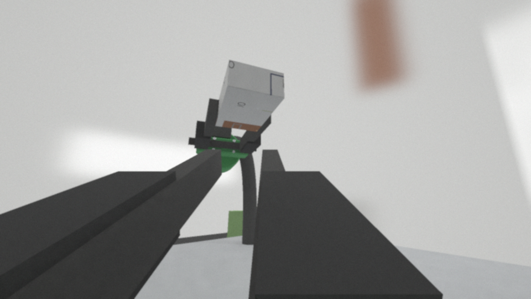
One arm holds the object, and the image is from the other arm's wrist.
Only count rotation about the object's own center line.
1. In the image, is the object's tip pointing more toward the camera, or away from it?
toward

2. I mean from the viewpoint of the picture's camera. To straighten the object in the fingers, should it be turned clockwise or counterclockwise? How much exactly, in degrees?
0.4 deg counterclockwise

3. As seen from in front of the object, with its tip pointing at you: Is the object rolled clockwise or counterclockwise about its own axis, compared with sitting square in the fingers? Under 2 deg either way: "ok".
ok

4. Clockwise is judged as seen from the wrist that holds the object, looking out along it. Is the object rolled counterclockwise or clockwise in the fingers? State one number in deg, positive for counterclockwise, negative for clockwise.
0.4
